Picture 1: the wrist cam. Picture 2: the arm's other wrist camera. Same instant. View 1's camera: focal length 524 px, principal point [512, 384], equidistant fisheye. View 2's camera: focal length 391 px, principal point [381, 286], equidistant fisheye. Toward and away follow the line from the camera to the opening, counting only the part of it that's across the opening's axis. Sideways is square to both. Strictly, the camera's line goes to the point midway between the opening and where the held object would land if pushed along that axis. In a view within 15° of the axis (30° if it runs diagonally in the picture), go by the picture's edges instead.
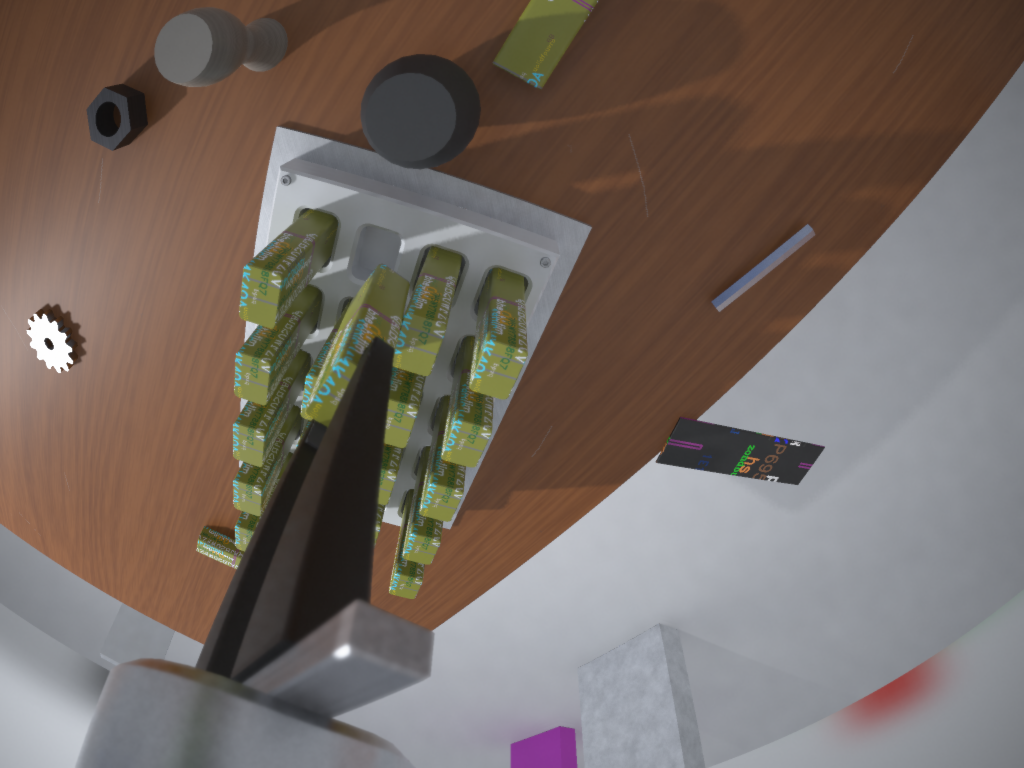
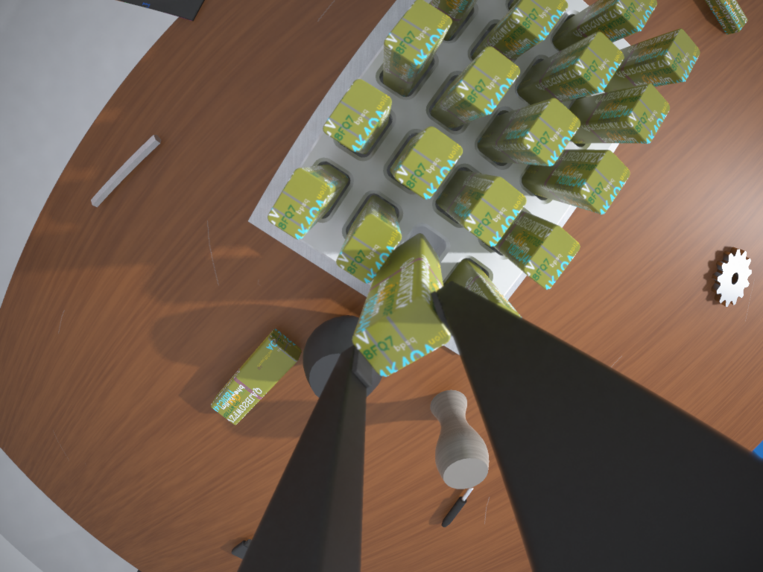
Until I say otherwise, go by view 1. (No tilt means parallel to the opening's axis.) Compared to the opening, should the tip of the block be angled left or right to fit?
Right.
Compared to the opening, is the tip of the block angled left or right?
Left.
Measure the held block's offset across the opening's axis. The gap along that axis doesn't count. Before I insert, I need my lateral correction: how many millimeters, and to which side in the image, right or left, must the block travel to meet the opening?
10 mm, left
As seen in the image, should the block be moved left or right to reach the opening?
Left
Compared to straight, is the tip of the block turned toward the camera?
No
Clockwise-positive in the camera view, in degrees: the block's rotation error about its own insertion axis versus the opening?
20°
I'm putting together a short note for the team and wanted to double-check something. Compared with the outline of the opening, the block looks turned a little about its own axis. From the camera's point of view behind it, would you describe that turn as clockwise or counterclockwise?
Clockwise
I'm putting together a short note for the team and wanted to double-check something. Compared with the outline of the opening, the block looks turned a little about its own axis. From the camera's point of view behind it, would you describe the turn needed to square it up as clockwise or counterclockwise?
Counterclockwise
